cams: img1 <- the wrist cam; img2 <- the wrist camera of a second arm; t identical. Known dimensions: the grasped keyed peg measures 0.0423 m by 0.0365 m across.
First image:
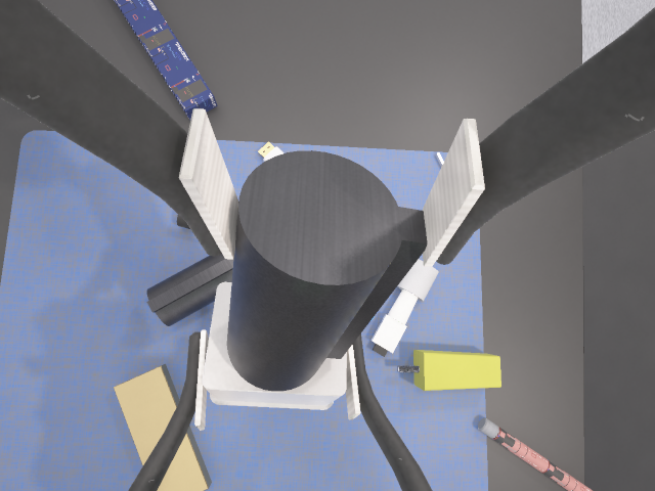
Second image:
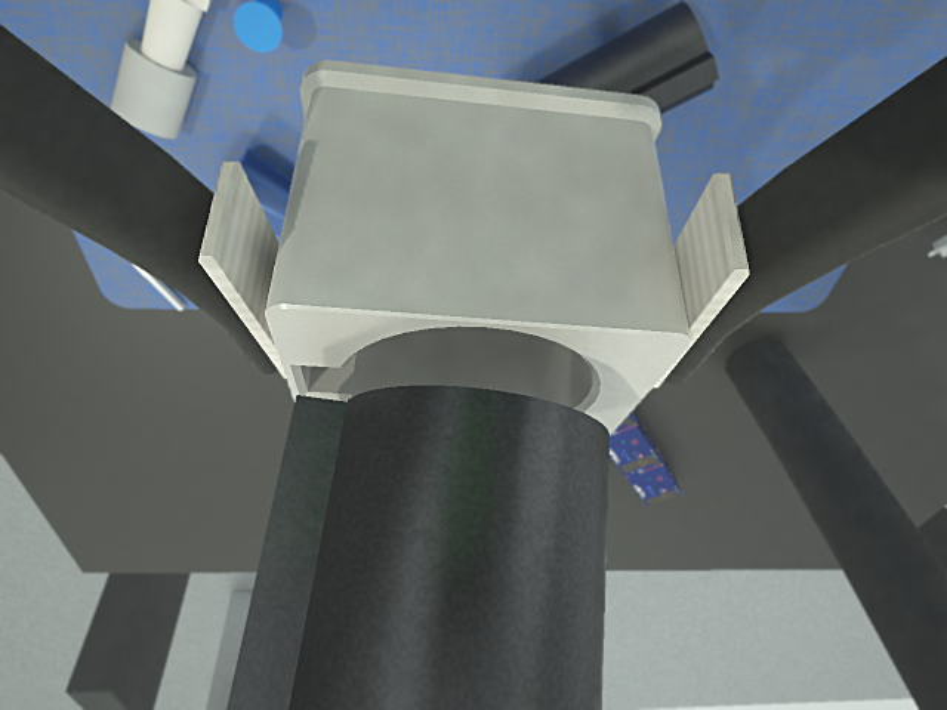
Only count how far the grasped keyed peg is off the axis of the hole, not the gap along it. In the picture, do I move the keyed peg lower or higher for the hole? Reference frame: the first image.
Move it higher in the picture.
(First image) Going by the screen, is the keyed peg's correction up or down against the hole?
The correction is up on the screen.
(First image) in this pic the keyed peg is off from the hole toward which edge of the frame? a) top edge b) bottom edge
b
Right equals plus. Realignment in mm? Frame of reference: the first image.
1 mm
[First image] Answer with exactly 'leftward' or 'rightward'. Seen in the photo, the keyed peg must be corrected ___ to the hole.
rightward
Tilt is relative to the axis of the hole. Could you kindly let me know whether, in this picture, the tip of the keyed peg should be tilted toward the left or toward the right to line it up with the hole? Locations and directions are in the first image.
The tip should be tilted toward the right.
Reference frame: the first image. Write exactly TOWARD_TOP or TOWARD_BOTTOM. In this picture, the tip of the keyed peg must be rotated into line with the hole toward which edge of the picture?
TOWARD_TOP
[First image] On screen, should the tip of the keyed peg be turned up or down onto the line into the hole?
up
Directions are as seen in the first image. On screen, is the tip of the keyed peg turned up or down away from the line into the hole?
down
